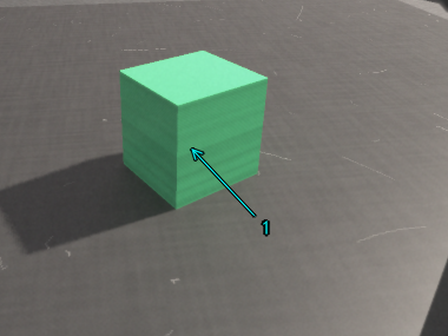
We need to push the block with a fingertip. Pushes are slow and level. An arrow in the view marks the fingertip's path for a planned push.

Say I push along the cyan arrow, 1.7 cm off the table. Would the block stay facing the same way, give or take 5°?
No
